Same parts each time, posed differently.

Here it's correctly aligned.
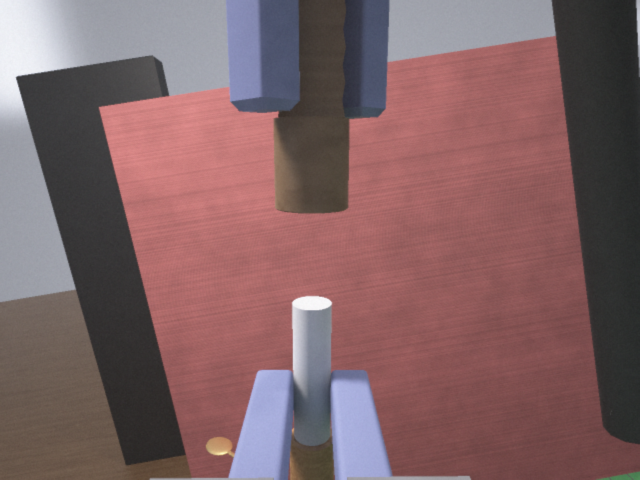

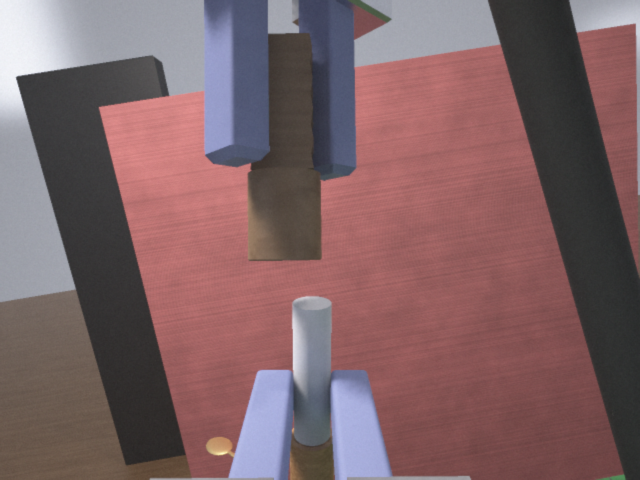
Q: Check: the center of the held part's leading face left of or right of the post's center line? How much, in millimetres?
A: Left, 6 mm
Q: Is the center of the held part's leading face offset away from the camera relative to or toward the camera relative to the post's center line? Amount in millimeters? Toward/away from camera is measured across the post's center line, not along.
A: Toward, 3 mm
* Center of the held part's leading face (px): (285, 260)
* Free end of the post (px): (311, 302)
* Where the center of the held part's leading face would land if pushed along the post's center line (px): (285, 307)
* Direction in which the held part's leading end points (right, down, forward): [0.01, 1.00, -0.04]

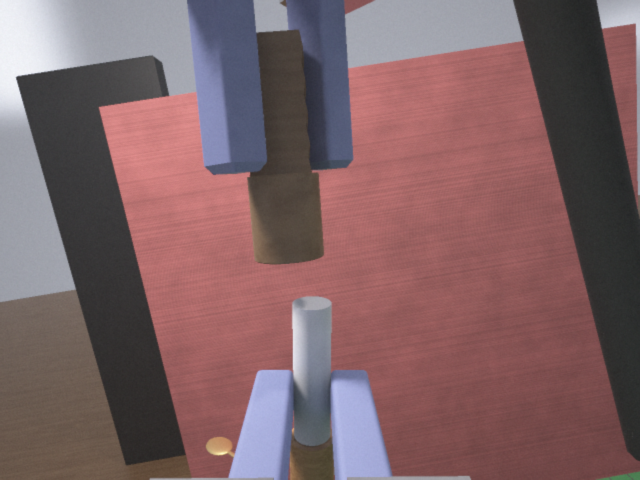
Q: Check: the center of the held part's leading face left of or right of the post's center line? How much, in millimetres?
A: Left, 5 mm
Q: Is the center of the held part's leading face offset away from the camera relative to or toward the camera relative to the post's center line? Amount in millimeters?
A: Away, 3 mm
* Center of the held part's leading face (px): (289, 257)
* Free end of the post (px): (311, 302)
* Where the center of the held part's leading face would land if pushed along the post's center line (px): (290, 299)
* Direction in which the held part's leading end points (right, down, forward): [0.07, 0.99, 0.13]

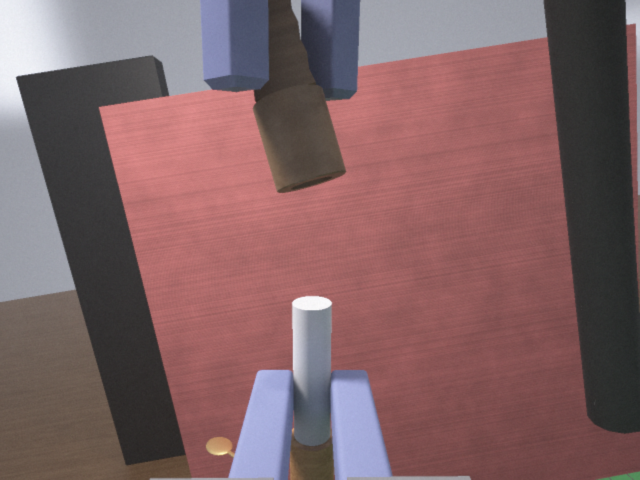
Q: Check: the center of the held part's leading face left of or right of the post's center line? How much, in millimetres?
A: 0 mm
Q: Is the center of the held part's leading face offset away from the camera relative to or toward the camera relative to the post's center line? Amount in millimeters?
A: Away, 2 mm
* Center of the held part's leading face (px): (311, 183)
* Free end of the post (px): (311, 302)
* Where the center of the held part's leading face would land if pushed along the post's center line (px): (312, 299)
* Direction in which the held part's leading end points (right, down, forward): [0.28, 0.96, 0.03]

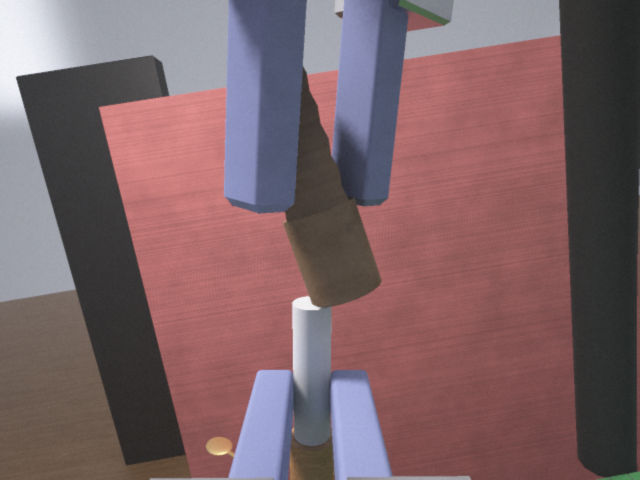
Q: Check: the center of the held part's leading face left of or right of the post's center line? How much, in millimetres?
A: Right, 8 mm
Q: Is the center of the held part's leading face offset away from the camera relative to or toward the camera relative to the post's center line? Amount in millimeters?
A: Toward, 5 mm
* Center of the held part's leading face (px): (346, 291)
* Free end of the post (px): (311, 302)
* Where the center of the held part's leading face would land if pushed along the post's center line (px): (346, 310)
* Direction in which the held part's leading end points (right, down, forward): [0.33, 0.94, 0.13]

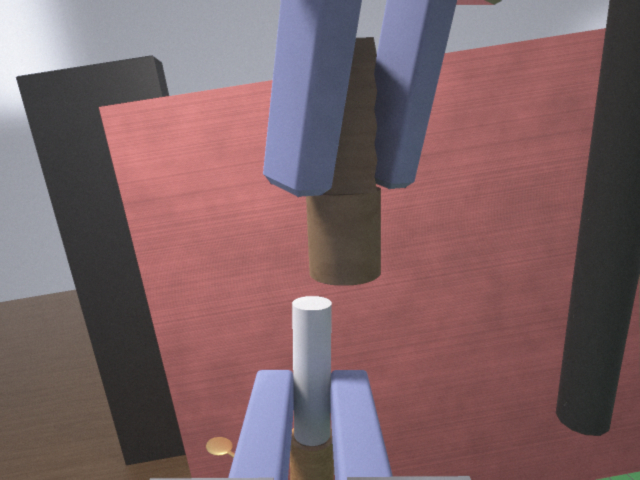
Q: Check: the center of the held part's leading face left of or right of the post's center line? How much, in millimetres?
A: Right, 8 mm
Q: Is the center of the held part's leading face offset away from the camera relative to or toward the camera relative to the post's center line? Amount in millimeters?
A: Toward, 1 mm
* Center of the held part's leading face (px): (345, 273)
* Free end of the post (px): (311, 302)
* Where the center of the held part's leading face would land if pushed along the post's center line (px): (344, 304)
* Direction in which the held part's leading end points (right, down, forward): [0.04, 0.97, 0.25]

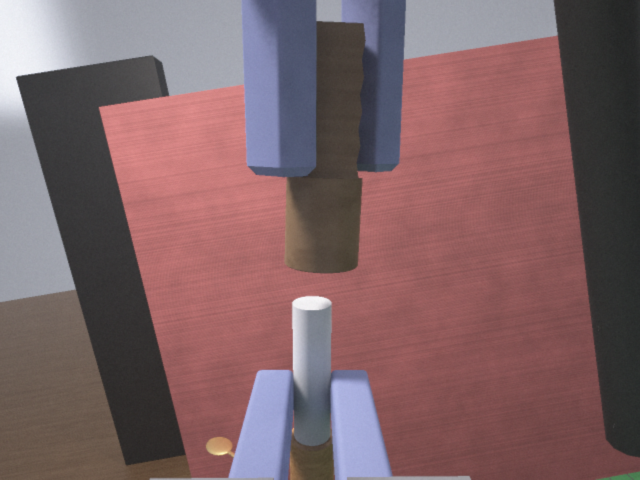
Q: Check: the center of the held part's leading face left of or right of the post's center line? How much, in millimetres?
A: Right, 2 mm
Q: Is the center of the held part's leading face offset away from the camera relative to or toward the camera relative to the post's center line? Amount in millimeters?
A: Toward, 3 mm
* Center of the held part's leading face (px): (321, 264)
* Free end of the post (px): (311, 302)
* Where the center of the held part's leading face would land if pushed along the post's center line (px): (321, 307)
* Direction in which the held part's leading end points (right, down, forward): [-0.04, 0.98, 0.18]

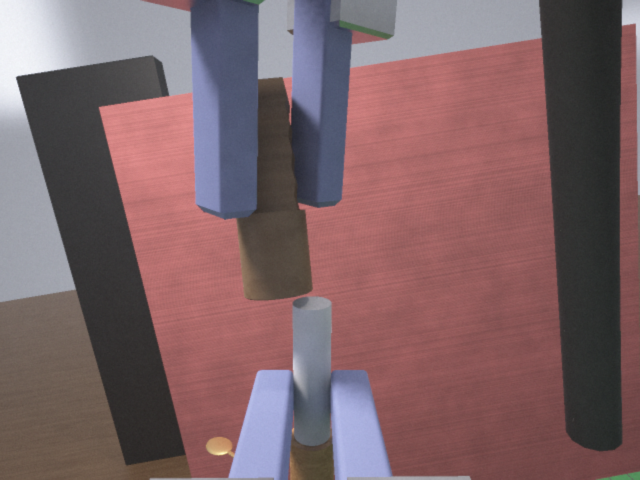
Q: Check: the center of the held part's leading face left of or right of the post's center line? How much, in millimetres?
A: Left, 8 mm
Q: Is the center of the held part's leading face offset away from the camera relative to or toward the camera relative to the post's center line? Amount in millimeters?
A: Away, 3 mm
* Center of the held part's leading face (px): (278, 293)
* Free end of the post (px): (311, 302)
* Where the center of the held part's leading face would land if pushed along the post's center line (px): (279, 299)
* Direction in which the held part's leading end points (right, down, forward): [0.09, 0.99, 0.05]
